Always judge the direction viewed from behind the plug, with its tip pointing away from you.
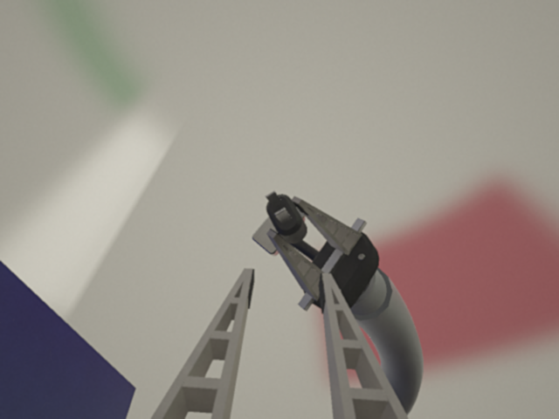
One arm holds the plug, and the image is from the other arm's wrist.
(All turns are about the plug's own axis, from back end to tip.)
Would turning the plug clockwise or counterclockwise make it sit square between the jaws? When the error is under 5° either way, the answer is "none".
clockwise
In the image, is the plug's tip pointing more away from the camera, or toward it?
toward
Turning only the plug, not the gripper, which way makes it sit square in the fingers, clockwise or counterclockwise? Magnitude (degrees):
clockwise, 25°
